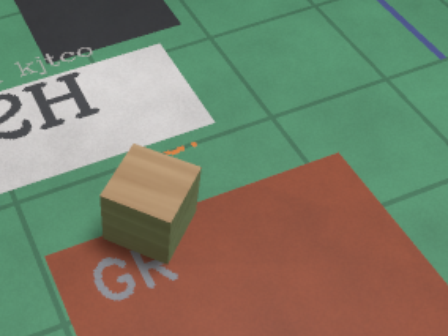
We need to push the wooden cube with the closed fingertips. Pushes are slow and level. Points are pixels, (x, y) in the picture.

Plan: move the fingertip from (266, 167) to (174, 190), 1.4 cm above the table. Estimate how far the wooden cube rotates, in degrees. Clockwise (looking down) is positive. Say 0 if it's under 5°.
0
